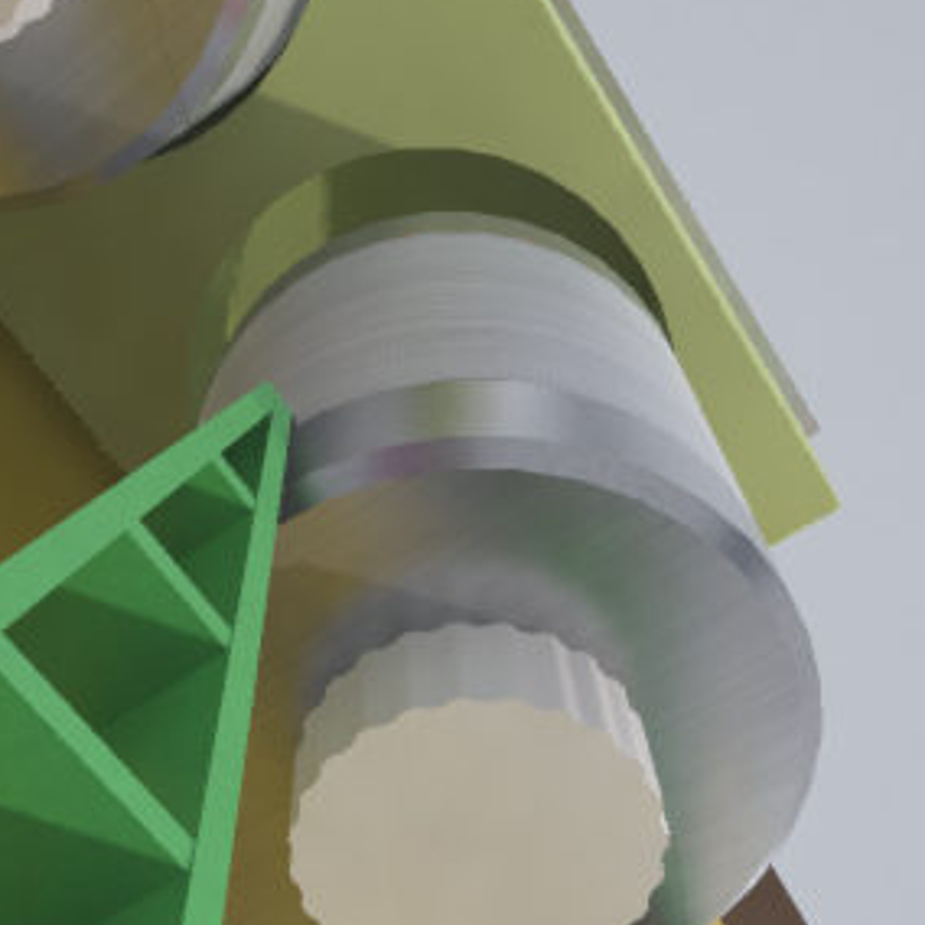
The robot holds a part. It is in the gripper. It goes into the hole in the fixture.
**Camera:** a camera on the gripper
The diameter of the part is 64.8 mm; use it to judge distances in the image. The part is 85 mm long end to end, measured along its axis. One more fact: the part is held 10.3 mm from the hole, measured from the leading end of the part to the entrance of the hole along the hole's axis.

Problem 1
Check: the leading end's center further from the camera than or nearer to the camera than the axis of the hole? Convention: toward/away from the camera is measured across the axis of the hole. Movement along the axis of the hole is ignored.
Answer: Further
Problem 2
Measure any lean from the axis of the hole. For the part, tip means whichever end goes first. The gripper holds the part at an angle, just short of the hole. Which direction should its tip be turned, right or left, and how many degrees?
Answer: Right, 5 degrees
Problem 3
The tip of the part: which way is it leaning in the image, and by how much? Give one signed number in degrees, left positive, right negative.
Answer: 5°
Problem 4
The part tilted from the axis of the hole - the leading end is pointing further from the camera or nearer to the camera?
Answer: Nearer
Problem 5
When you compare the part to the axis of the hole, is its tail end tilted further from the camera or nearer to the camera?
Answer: Further
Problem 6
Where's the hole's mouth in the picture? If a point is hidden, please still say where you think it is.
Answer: [427, 408]
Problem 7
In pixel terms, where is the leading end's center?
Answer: [442, 455]
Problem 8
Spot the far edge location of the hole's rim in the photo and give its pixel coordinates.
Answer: [392, 624]
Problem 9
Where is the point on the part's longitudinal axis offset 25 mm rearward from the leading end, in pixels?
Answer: [450, 540]
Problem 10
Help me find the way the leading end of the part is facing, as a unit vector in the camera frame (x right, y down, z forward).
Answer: [0.02, -0.56, 0.83]
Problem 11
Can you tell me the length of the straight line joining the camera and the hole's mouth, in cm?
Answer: 20.5 cm
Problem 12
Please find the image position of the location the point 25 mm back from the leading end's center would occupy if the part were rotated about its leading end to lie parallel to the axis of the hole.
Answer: [432, 527]
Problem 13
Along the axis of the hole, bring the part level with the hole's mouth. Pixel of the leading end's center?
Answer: [446, 431]
